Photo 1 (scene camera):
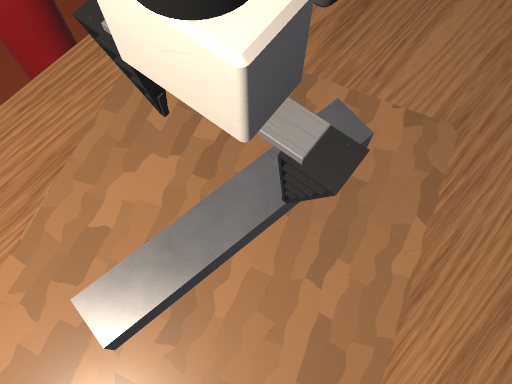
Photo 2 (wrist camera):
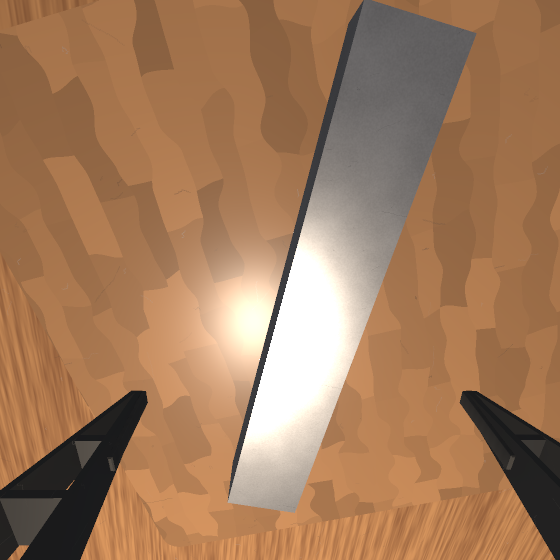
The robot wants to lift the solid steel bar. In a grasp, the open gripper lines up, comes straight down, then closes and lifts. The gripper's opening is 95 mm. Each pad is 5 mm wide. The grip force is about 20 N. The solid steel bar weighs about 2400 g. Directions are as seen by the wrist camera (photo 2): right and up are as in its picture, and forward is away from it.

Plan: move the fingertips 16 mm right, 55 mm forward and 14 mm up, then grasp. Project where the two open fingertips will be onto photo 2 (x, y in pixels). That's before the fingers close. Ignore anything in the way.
(226, 325) and (433, 326)

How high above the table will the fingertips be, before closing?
34 mm

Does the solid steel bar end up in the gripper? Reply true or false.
false
